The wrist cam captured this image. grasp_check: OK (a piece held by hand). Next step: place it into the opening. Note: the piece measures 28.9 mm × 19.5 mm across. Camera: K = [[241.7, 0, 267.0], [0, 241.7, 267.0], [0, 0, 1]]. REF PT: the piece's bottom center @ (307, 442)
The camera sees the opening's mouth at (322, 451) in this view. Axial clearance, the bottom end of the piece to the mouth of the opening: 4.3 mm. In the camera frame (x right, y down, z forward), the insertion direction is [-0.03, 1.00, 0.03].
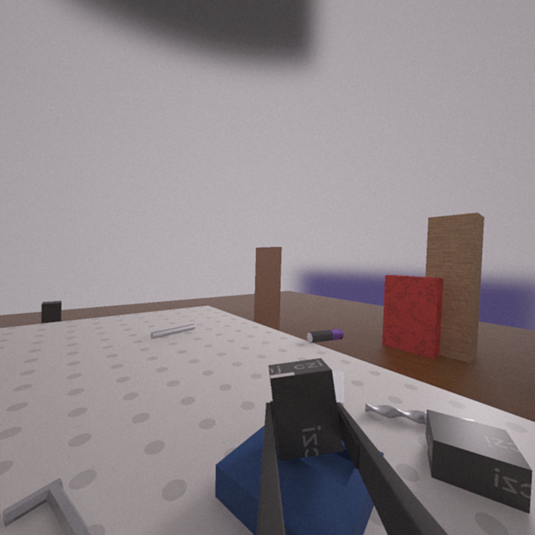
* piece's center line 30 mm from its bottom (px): (299, 379)
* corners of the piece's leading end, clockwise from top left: (276, 435), (330, 426), (343, 451), (279, 461)
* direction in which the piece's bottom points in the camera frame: [0.12, 0.99, -0.08]
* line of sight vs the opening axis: 52 degrees
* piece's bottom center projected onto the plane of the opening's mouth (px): (307, 451)

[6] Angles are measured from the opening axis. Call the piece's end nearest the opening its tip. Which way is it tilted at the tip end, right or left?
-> right

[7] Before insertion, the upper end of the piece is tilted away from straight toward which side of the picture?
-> Left

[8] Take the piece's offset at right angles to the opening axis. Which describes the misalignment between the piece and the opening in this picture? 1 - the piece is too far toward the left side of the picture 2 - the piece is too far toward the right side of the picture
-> 1

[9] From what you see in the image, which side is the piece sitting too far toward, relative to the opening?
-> The left

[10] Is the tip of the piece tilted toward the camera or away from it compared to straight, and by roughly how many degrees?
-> Toward the camera, 5°

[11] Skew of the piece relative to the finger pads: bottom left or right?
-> right

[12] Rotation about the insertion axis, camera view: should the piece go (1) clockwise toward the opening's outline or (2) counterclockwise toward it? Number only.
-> 1

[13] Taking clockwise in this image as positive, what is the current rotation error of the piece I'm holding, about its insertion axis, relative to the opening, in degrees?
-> -41°

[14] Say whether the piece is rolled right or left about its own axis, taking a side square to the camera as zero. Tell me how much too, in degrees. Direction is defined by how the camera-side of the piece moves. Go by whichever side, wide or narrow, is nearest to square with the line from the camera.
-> right, 7 degrees
